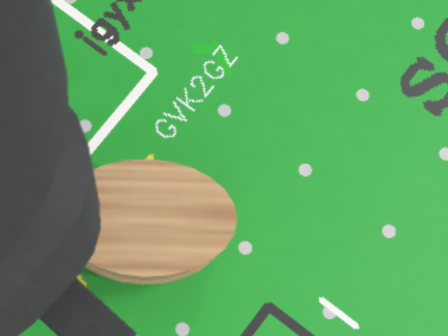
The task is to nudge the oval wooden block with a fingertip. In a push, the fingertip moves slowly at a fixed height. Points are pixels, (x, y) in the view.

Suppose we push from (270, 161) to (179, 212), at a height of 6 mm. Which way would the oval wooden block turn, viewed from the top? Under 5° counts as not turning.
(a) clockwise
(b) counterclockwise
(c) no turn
c
